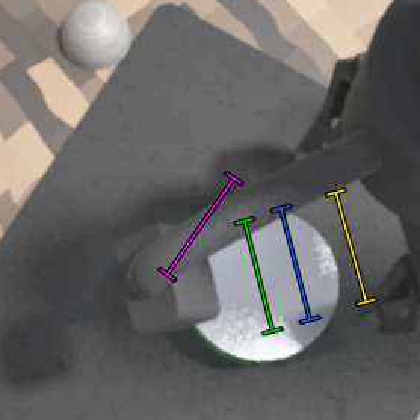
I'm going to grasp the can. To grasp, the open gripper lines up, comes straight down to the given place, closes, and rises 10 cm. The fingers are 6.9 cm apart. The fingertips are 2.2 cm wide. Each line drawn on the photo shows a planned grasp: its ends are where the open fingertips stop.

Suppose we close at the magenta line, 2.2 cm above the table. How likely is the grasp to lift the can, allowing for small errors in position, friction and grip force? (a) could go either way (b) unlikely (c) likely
b
